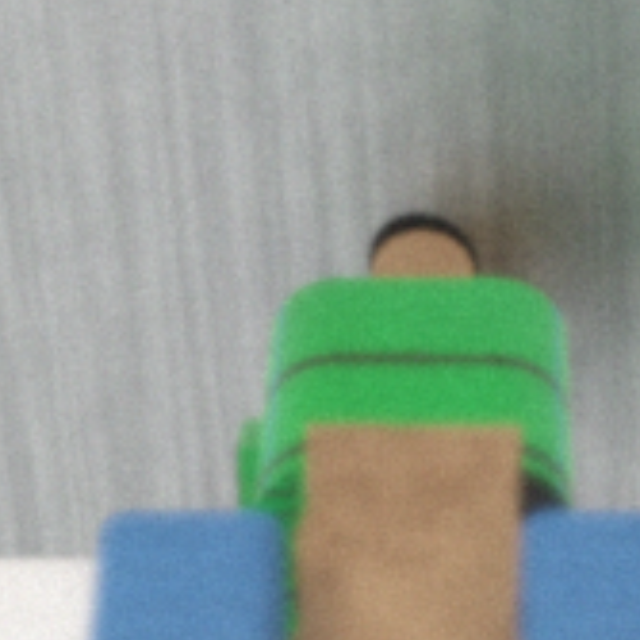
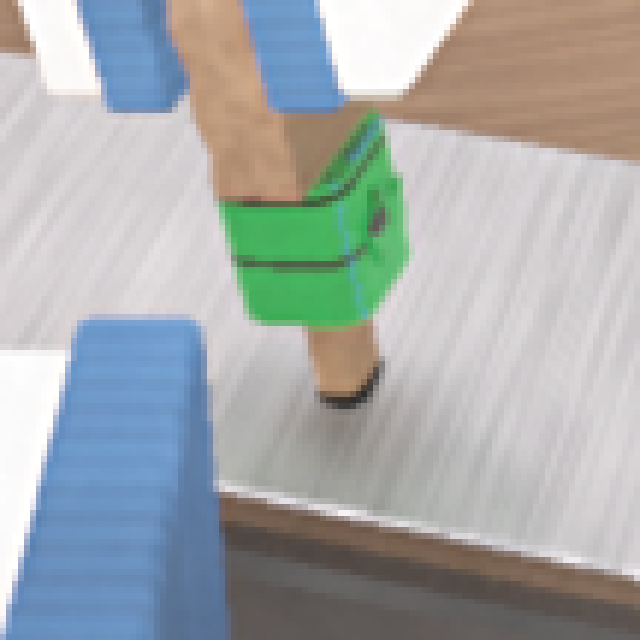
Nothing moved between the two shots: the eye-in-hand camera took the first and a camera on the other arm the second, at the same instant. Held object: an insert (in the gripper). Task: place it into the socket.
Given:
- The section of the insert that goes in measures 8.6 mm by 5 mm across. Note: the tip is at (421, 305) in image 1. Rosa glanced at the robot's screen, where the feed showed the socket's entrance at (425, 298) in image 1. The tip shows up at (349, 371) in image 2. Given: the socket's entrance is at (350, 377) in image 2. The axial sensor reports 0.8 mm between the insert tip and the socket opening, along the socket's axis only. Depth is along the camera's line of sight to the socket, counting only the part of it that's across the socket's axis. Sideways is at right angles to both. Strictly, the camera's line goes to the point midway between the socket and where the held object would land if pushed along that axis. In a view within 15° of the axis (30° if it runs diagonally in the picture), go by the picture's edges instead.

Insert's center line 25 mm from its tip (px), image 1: (413, 611)
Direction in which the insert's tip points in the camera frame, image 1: [0.02, -0.59, 0.81]
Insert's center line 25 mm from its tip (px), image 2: (297, 148)
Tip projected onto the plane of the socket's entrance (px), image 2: (349, 377)
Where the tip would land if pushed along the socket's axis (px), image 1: (425, 298)
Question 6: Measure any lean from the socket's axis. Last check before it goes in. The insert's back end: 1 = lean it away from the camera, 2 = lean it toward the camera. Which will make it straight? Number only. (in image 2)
2
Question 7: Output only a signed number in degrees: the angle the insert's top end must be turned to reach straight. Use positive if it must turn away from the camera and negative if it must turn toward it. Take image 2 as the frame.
-9
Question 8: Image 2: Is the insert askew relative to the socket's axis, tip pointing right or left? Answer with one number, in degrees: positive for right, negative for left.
10
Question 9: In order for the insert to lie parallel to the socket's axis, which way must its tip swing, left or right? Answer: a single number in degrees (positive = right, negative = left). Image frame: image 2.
-10
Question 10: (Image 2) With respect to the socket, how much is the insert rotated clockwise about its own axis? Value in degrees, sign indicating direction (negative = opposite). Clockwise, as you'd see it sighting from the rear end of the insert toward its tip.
4
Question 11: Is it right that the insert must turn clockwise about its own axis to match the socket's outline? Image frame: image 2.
No
